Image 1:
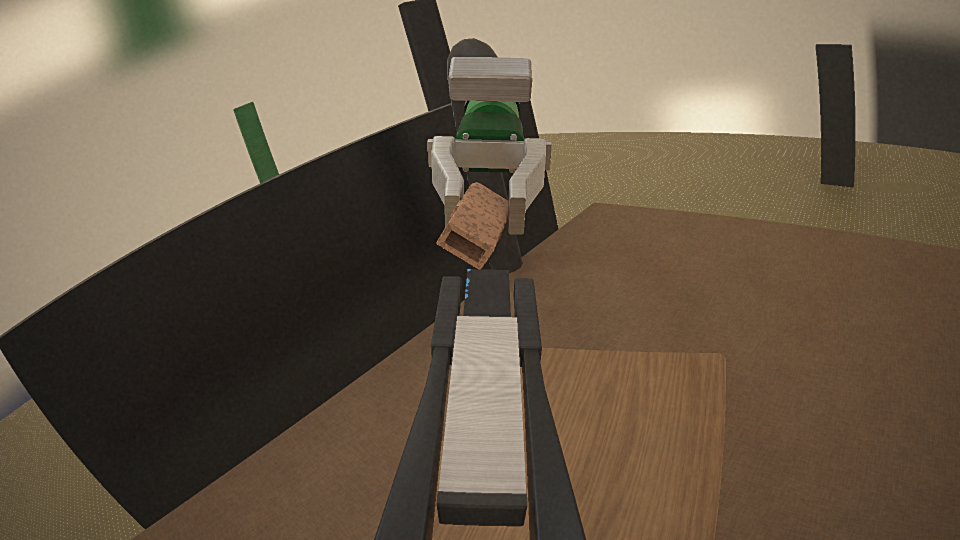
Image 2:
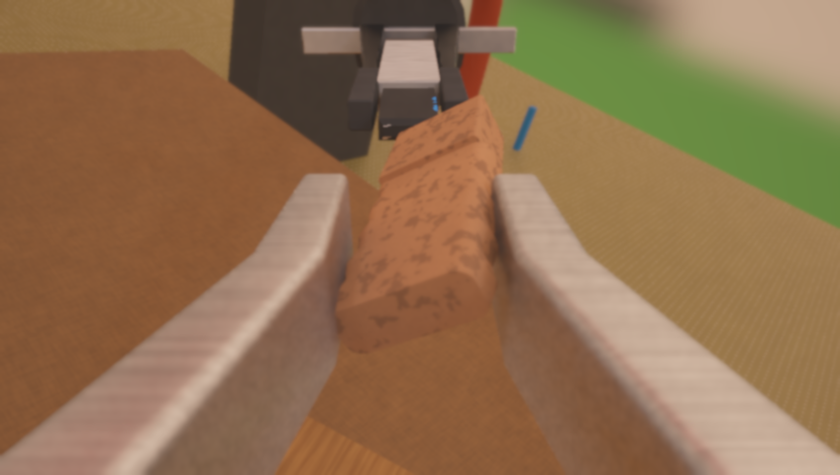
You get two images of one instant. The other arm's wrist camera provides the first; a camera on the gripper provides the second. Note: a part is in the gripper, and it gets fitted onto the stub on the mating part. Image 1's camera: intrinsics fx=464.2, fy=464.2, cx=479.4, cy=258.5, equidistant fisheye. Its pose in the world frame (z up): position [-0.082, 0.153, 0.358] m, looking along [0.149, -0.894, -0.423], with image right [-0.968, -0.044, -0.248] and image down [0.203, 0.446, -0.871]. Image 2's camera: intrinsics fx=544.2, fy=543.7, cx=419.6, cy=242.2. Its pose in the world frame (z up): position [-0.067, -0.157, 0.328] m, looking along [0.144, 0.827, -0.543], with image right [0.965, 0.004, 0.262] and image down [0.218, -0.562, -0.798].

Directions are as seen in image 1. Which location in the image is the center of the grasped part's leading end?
[464, 246]
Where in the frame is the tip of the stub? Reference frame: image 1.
[488, 274]
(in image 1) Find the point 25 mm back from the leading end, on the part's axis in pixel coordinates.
[475, 225]
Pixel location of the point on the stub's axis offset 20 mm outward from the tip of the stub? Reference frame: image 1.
[488, 250]
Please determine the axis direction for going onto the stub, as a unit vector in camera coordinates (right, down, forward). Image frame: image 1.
[-0.03, 0.50, -0.86]
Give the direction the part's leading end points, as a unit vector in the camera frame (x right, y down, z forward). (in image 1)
[-0.18, 0.44, -0.88]
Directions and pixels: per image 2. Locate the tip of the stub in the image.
[408, 131]
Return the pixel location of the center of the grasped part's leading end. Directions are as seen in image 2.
[450, 136]
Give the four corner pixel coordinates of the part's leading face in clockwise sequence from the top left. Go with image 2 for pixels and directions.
[397, 134], [481, 93], [505, 139], [422, 176]
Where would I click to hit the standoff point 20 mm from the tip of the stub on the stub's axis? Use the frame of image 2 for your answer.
[407, 158]
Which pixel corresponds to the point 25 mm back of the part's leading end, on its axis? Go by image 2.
[438, 184]
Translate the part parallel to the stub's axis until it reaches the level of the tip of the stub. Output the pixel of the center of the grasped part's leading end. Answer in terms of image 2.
[446, 117]
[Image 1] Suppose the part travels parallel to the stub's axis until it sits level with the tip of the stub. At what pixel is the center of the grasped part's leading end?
[462, 265]
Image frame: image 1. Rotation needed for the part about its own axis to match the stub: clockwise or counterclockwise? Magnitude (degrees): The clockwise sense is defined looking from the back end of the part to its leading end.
clockwise, 29°
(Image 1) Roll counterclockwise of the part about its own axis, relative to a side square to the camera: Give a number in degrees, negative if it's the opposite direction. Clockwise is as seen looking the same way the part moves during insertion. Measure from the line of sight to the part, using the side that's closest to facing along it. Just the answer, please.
+5
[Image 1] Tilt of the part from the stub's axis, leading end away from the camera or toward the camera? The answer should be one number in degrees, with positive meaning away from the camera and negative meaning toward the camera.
-3
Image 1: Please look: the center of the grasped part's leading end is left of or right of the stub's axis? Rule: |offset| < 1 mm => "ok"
left
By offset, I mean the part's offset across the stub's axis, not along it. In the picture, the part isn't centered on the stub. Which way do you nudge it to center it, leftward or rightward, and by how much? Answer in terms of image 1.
Rightward, 10.7 mm
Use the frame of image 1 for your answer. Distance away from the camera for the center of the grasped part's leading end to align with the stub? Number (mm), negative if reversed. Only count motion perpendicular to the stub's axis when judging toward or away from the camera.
+3.4
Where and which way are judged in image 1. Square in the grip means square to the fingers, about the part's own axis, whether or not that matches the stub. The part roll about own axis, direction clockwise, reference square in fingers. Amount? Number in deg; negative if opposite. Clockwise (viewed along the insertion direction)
-29
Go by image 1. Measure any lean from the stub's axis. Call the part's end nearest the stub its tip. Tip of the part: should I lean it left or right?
Right.
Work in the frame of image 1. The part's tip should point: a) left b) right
b
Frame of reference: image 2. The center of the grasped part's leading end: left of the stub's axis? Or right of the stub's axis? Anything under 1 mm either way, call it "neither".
right
